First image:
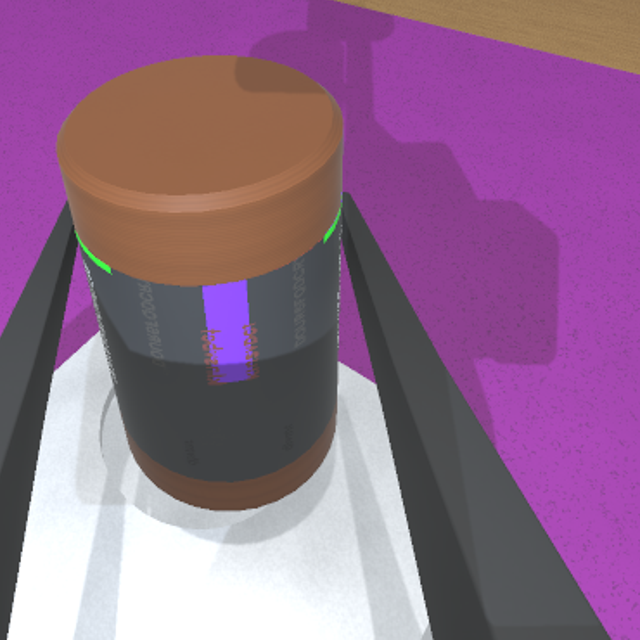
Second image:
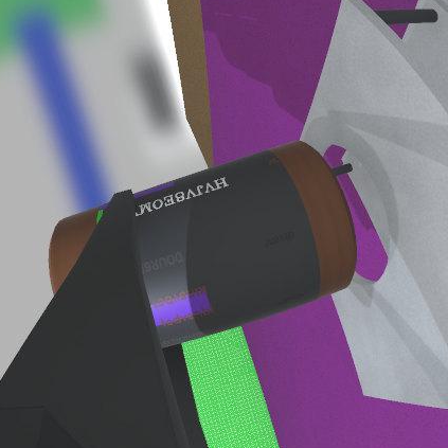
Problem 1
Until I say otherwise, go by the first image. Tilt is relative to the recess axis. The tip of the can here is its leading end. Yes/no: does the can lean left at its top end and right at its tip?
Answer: yes
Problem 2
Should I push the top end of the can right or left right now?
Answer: Right
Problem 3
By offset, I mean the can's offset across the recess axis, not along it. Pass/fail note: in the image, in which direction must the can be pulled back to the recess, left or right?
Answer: Left
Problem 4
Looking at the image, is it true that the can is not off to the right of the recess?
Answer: No
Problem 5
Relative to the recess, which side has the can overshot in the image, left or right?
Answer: Right
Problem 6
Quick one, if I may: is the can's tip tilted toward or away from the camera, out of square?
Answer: Toward
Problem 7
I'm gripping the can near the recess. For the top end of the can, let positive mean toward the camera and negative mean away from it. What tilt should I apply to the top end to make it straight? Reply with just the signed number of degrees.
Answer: 5.0
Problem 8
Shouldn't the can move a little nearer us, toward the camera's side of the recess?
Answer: No
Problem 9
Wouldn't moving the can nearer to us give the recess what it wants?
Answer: No
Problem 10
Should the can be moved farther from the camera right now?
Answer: Yes
